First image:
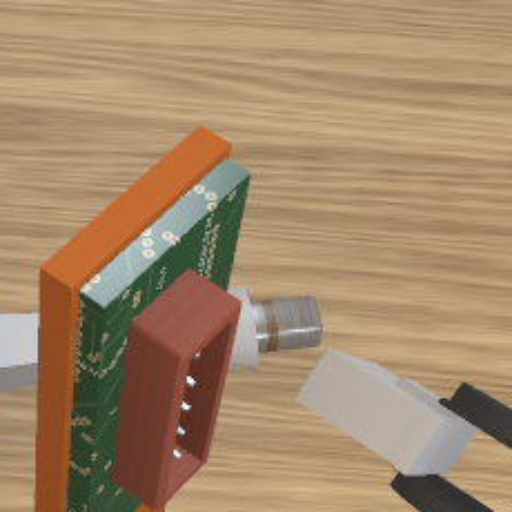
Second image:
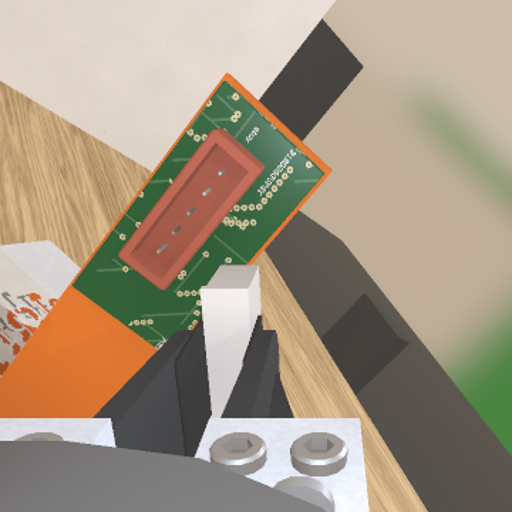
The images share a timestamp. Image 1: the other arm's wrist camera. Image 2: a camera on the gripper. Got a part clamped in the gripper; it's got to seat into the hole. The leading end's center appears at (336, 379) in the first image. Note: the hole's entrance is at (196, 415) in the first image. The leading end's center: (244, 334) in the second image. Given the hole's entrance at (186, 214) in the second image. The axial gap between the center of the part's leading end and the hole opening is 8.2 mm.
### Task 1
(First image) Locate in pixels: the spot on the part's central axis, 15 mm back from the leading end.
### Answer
(417, 431)
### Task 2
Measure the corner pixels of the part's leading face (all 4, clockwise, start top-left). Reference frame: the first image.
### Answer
(326, 347), (375, 362), (345, 407), (292, 398)
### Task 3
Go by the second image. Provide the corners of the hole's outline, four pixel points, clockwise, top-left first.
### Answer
(215, 142), (248, 171), (160, 280), (128, 255)
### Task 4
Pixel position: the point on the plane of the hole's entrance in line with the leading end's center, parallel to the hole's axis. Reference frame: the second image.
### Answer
(248, 321)
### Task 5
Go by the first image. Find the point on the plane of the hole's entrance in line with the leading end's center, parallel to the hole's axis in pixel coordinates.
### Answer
(294, 351)
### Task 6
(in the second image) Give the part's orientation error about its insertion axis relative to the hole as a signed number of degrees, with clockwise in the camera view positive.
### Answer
-42°
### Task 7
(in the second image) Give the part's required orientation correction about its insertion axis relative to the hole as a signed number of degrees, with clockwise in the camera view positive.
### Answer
42°
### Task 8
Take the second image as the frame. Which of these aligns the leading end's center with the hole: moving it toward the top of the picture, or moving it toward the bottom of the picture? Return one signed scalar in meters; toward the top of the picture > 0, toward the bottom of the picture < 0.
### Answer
0.0261
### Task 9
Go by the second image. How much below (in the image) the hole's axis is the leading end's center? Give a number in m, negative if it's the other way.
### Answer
0.0261
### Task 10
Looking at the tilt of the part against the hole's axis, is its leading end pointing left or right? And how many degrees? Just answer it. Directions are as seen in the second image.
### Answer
0°
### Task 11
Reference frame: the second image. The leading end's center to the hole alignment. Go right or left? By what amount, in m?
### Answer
Left, 0.0127 m
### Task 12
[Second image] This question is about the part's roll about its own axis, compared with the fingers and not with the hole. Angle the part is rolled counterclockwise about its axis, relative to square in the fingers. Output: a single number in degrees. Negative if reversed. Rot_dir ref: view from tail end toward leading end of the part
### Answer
0
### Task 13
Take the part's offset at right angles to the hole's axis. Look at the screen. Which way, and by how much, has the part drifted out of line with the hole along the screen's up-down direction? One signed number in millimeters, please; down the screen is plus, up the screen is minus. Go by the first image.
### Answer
-15.6 mm
